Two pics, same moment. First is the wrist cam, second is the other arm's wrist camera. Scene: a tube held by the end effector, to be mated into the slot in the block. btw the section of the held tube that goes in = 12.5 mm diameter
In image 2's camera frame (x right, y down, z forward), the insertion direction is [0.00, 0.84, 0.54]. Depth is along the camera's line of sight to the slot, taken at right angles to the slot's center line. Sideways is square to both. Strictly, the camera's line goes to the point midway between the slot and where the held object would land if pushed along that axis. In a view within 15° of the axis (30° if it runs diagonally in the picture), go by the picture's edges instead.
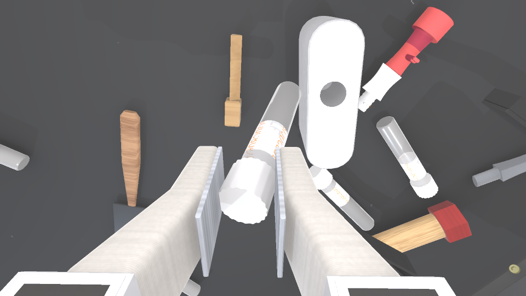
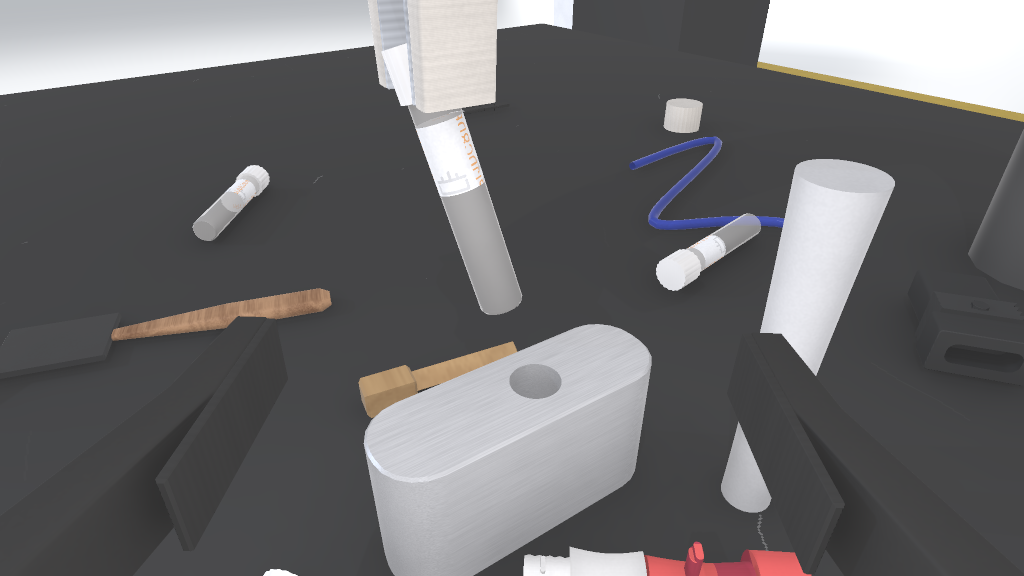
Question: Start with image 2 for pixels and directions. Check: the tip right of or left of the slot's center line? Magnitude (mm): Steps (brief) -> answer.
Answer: Tip at [502, 304], slot at [535, 380]
Gap along the axis ≈ 8.9 mm
Pushed straight in, it lands at [502, 329]
Its miss has a component of 32.6 px left
Scale that way ≈ 3.58 px/mm
Offset = 32.6 / 3.58 = 9.1 mm
Answer: 9.1 mm left
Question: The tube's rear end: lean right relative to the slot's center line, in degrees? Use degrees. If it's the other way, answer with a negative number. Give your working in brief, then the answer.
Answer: Tip at [502, 304]
50 mm back along its center line: [444, 135]
If it were straight, that would be at [499, 133]
The difference has a component of 57.3 px left
At about 4.03 px/mm, that's 57.3 / 4.03 = 14.2 mm
Its rear end leans asin(14.2 / 50) = 16° that way, so its tip points right
Answer: -16
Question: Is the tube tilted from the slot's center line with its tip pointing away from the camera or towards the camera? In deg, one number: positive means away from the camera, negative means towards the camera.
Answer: -7
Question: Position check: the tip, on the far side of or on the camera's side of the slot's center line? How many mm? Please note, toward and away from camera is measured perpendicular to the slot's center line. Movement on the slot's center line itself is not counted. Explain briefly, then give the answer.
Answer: Image 2: tip at [502, 304], slot at [535, 380]
Image 1: tip at [288, 92], slot at [333, 94]
Let g be the gap along the axis, d the offset away from image 2's camera, and s the offset to the right in image 2
s ≈ -9.1 mm
In image 2 it looks 21.3 mm out along the axis: 0.75 g + 0.66 d + 0.02 s = 21.3
In image 1 it looks -13.8 mm out along the axis: 0.36 g - 0.88 d - 0.31 s = -13.8
Solving: g = 8.8 mm, d = 22.5 mm
Answer: 22.5 mm to the far side
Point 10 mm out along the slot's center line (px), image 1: [337, 100]
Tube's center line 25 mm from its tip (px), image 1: [277, 119]
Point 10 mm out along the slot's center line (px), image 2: [536, 350]
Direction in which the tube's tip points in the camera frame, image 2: [0.29, 0.87, 0.41]
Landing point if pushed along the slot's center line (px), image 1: [287, 87]
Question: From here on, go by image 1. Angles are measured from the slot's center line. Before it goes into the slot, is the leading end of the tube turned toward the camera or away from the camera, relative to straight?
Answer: toward
